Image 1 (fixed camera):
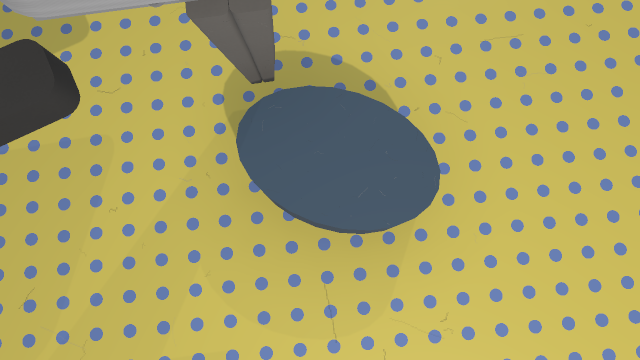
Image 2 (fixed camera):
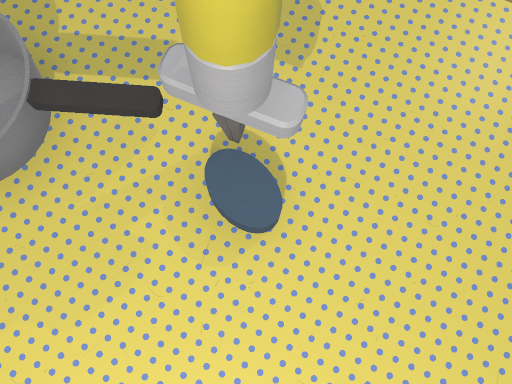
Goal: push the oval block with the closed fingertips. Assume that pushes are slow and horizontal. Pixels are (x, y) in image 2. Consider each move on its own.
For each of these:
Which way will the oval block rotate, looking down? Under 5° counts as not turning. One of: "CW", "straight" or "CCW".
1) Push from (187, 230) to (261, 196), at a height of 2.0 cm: CCW
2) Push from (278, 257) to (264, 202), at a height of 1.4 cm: CCW
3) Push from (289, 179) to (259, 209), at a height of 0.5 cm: CW
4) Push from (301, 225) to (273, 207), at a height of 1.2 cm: straight
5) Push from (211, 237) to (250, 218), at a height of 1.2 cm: CCW
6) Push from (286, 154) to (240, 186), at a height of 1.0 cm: CCW
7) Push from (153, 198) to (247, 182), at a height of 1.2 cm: CW
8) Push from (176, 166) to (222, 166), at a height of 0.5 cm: CW
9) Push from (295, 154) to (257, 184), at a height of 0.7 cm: straight
